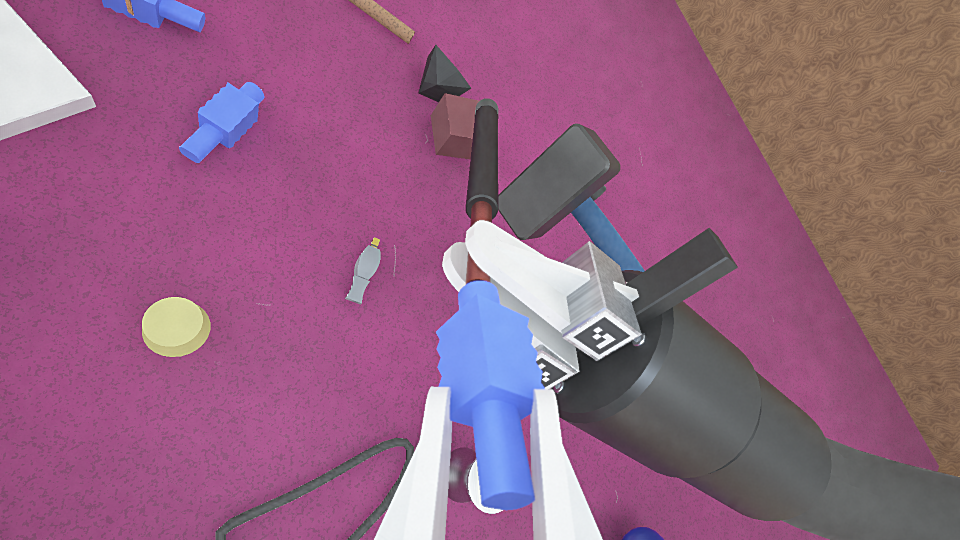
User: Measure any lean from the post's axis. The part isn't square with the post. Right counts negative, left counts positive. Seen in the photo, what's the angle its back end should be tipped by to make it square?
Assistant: 8.3°
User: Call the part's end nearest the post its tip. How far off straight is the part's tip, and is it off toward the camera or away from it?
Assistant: 3.5°, toward the camera
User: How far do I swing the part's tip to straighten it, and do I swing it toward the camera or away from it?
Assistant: 3.5°, away from the camera
